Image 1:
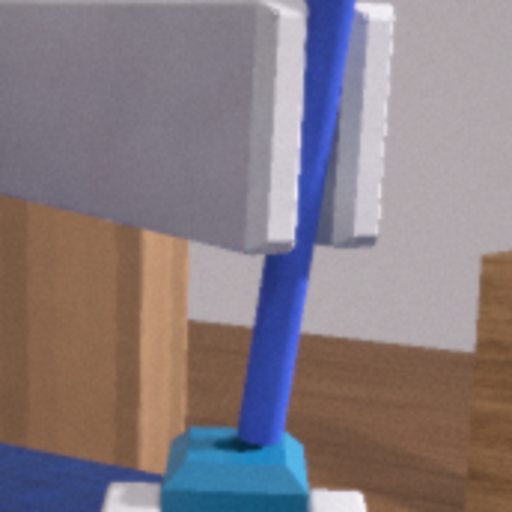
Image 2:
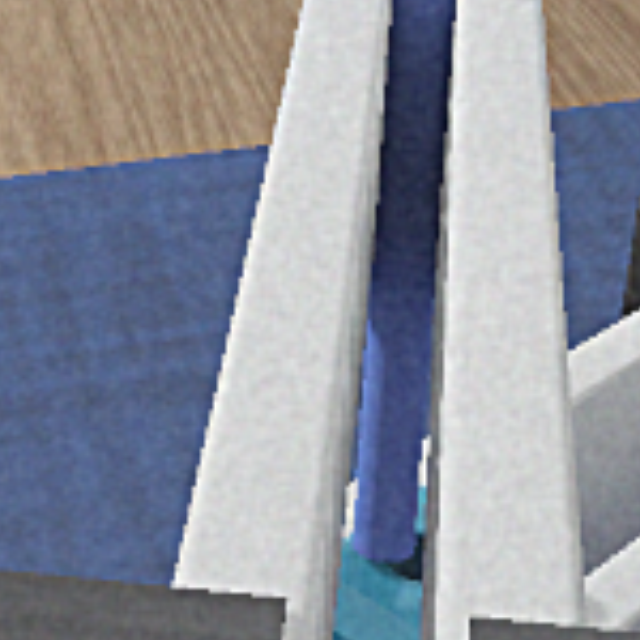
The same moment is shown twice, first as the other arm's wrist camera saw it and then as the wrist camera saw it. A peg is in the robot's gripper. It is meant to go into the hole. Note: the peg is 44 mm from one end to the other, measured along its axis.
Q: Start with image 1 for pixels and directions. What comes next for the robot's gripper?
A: Tilt the peg's rear end 6.1 degrees left and 8.1 degrees farther from the camera, pivoting on its tip. Move the peg 2 mm left and 1 mm closer to the camera. Then push it straight in.
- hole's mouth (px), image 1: [237, 444]
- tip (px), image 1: [259, 435]
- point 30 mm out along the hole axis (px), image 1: [251, 97]
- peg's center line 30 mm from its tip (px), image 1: [314, 99]
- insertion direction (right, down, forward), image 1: [-0.03, 0.97, 0.25]
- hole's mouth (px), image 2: [420, 556]
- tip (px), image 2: [383, 545]
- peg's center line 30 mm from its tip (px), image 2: [417, 89]
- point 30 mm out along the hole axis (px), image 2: [455, 132]
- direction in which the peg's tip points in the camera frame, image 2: [-0.06, 0.99, 0.16]
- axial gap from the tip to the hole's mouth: 0 mm
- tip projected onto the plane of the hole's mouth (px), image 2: [382, 552]
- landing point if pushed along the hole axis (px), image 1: [259, 440]

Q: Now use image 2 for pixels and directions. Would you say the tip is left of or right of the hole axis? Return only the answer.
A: left

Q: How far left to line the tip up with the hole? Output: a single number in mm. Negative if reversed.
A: -2
